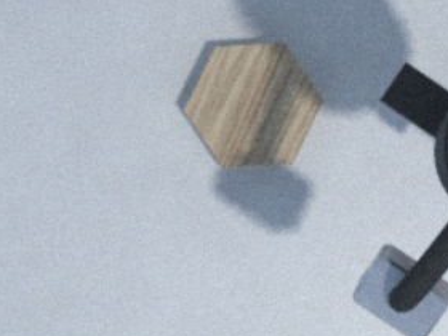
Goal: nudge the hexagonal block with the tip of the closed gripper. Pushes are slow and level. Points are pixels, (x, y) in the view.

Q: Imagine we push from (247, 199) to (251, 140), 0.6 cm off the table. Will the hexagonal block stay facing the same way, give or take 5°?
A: Yes.
